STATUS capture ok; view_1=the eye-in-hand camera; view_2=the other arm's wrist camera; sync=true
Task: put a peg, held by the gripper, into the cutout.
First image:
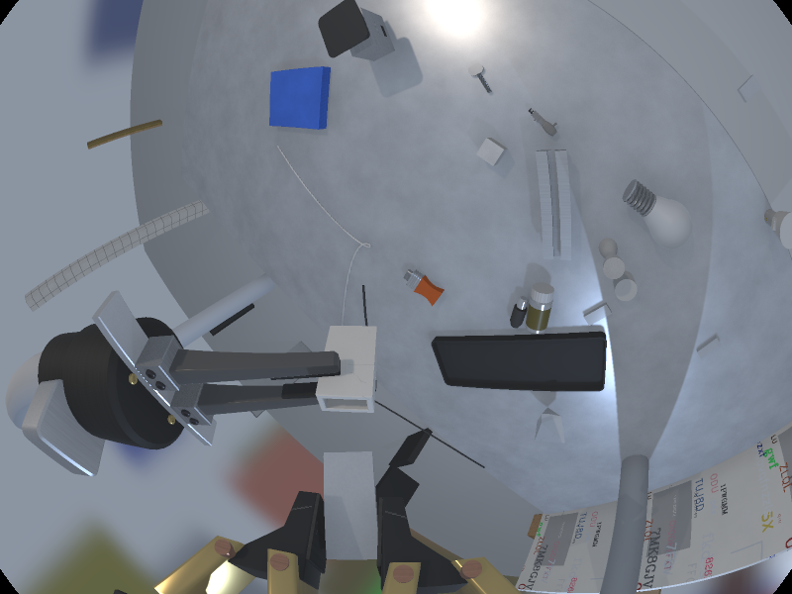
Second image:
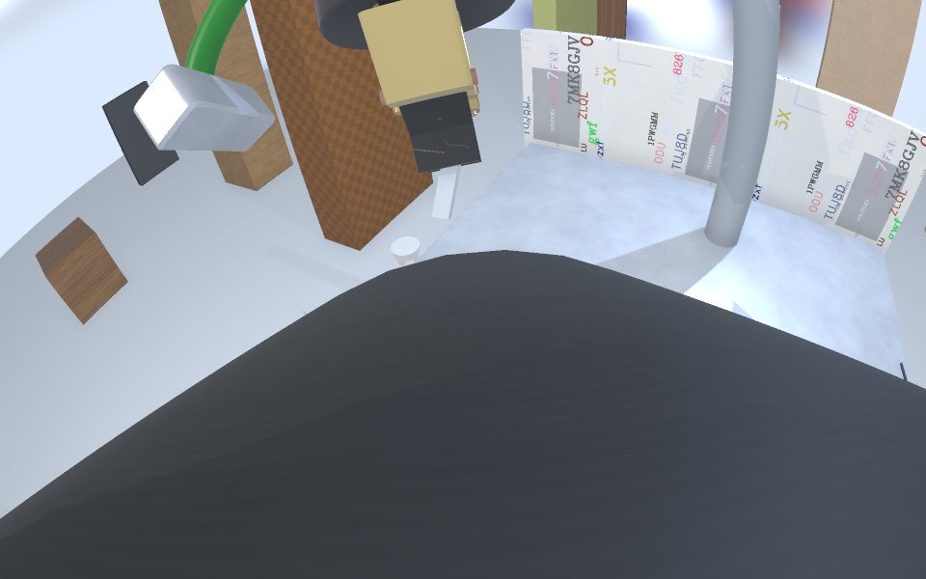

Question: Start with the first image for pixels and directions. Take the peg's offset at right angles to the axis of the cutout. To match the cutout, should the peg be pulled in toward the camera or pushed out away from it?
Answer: Pushed out
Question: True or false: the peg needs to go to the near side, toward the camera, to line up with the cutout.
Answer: False
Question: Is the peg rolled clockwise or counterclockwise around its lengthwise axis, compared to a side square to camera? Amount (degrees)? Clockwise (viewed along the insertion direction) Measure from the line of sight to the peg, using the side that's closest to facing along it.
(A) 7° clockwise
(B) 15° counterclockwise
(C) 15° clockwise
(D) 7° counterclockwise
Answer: D
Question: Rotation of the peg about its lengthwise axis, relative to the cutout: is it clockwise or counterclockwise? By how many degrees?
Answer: 0°
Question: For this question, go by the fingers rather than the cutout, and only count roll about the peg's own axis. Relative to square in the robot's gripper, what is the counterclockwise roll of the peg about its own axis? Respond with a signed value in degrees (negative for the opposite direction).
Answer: 0
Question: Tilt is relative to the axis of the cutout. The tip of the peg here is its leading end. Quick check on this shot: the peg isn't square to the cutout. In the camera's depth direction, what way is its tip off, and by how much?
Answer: Toward the camera, 10°
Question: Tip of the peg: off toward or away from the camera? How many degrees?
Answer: Toward, 10°
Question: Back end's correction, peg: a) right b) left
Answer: b
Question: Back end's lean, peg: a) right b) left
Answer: a
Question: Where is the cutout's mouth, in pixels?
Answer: (345, 404)
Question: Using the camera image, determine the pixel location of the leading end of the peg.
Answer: (348, 453)
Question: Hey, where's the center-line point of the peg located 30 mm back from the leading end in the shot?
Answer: (353, 549)
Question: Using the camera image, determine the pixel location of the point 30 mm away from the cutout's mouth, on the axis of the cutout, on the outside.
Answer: (337, 479)
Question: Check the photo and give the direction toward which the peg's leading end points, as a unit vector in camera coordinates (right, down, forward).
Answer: [-0.08, -0.75, 0.65]
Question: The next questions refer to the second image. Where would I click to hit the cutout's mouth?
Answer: (476, 294)
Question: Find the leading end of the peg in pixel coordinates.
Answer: (441, 217)
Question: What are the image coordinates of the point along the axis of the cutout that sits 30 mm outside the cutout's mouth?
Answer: (476, 202)
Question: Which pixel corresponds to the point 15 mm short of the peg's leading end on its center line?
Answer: (450, 173)
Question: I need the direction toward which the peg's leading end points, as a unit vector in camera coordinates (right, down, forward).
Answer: [-0.18, 0.97, 0.18]
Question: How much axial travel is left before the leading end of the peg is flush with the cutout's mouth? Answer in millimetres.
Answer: 24.7 mm
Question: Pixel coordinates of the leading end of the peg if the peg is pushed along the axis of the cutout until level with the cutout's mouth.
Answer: (442, 290)
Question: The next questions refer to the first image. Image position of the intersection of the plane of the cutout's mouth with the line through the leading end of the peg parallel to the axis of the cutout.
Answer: (355, 388)
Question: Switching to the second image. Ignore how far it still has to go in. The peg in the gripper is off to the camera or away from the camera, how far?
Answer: Away from the camera, 5.6 mm.
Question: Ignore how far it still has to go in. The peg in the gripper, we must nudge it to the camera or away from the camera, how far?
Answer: To the camera, 5.6 mm.
